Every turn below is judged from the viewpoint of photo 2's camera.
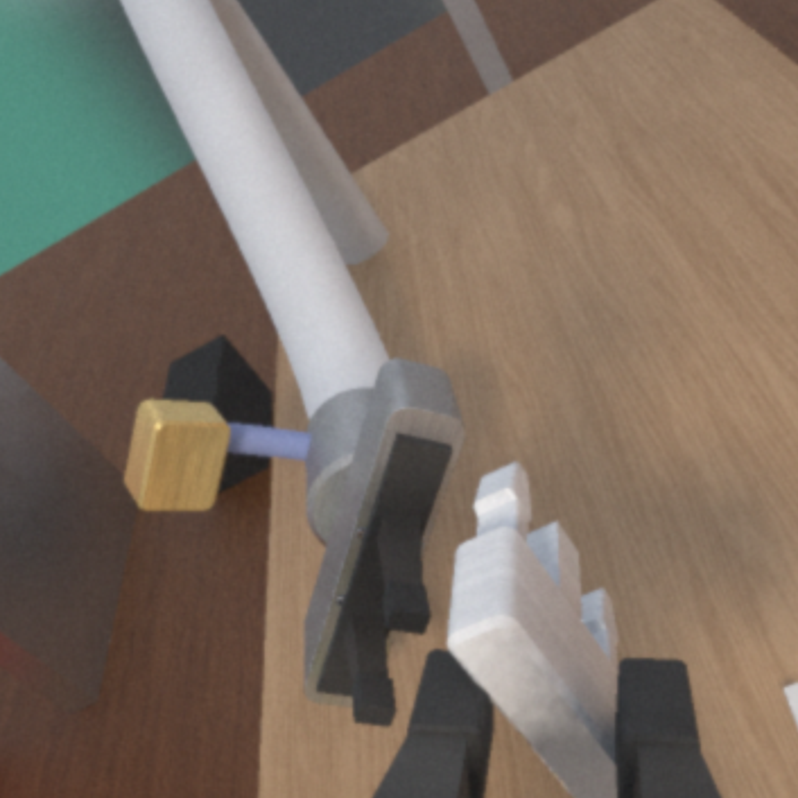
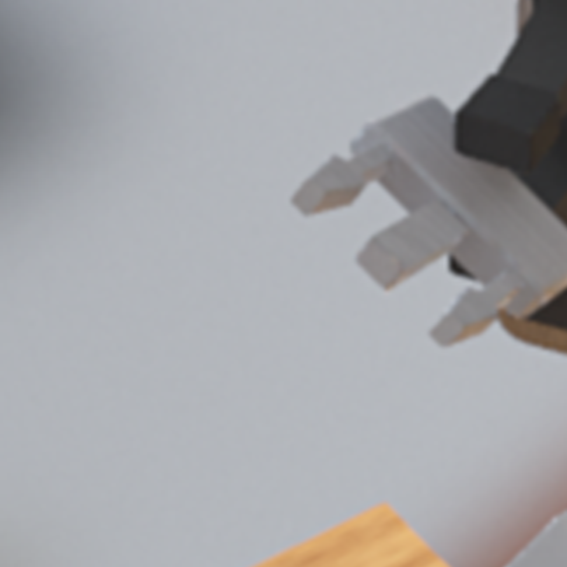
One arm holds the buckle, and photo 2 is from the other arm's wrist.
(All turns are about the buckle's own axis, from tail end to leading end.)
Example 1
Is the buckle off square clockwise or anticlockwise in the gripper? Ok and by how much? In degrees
29° clockwise
